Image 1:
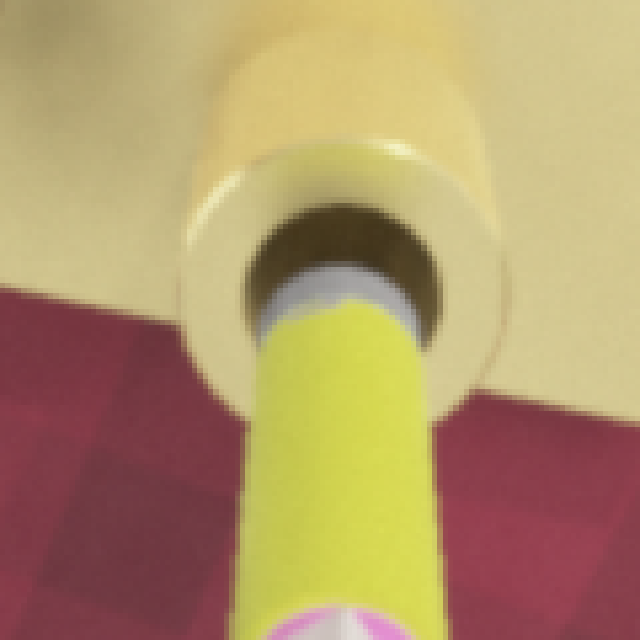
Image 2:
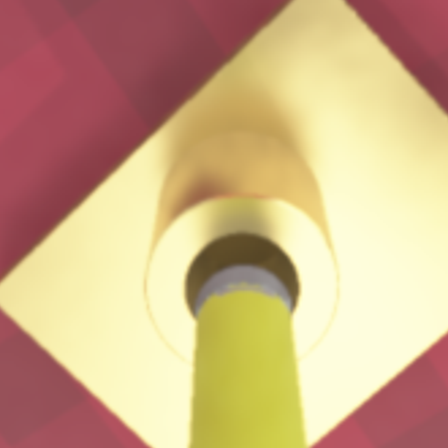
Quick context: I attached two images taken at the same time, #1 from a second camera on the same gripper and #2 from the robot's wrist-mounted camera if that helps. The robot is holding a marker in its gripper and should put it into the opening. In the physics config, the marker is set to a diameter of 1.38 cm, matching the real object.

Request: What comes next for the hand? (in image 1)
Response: It's lined up and straight, so slide it straight in.
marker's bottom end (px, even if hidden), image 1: (338, 339)
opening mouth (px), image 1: (342, 299)
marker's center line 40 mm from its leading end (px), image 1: (338, 544)
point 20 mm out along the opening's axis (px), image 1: (343, 385)
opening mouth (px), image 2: (242, 289)
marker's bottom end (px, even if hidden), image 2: (243, 309)
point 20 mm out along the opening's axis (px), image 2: (243, 338)
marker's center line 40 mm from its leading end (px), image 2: (247, 426)
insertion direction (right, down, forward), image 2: [0.00, -0.41, 0.91]
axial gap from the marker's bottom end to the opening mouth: 9.5 mm
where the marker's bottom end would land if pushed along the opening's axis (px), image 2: (242, 287)
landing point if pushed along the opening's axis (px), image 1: (338, 300)
